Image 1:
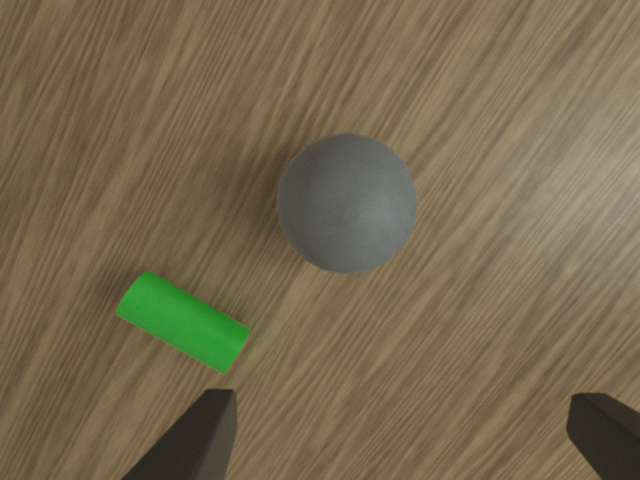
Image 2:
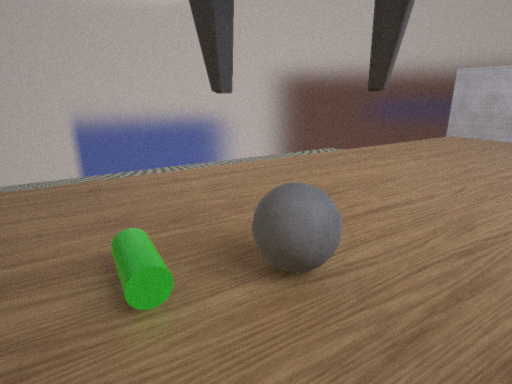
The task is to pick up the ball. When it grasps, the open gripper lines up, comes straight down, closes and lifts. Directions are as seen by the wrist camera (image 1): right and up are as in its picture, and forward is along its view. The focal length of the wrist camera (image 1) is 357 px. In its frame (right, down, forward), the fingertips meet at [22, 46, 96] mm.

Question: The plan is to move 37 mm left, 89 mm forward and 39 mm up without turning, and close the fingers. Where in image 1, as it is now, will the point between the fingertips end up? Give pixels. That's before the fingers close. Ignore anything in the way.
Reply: [291, 253]

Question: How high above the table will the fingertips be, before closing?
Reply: 44 mm

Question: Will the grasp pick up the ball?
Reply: No
